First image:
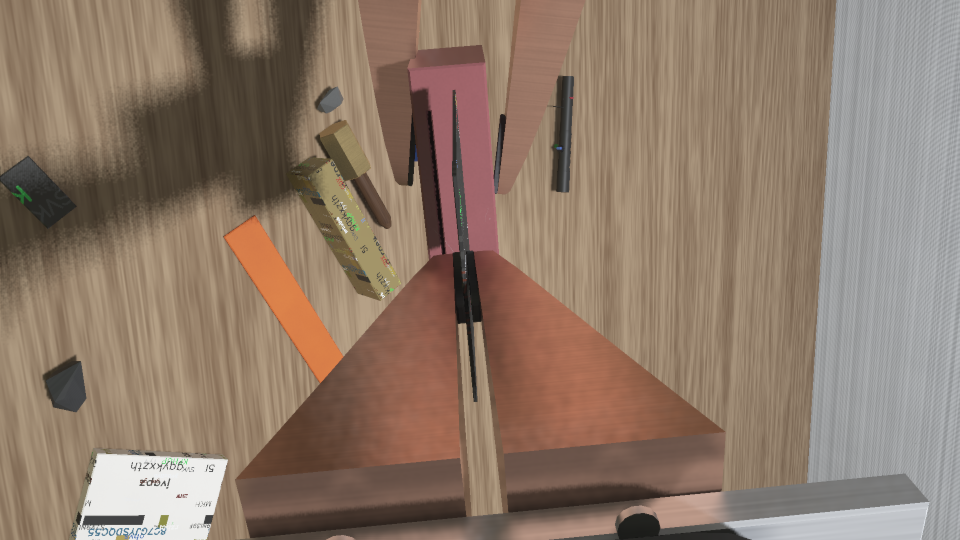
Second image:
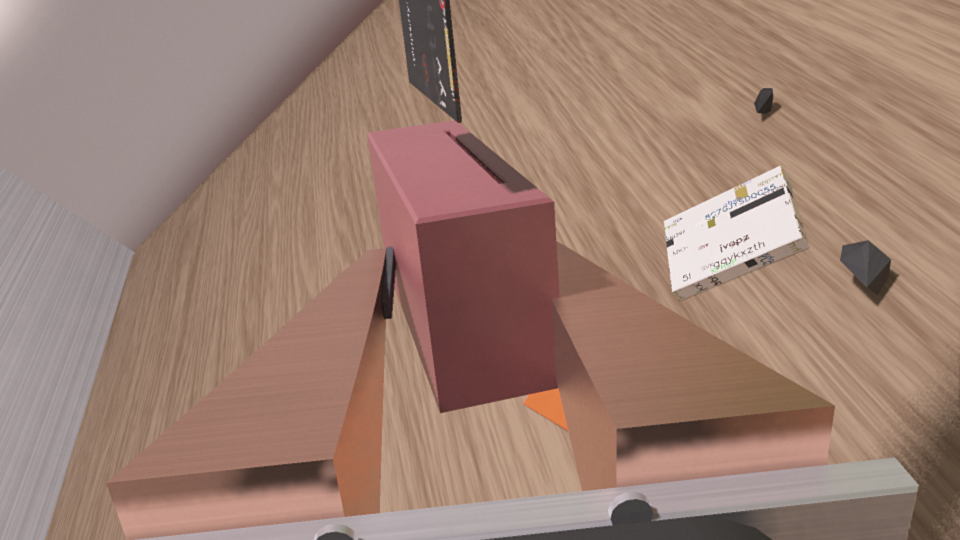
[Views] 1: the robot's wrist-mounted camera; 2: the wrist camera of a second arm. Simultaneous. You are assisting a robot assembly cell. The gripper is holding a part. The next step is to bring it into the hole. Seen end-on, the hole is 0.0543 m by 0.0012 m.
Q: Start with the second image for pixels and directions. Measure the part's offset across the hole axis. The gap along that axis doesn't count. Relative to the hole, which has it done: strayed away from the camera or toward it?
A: toward
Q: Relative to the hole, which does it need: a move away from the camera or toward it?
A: away
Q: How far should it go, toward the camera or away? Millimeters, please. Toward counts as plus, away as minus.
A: -10.8 mm
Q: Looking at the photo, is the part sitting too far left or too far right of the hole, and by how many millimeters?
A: Too far left, 7.2 mm
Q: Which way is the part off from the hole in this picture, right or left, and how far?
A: Left, 7.2 mm
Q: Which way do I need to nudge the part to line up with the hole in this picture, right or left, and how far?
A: Right, 7.2 mm
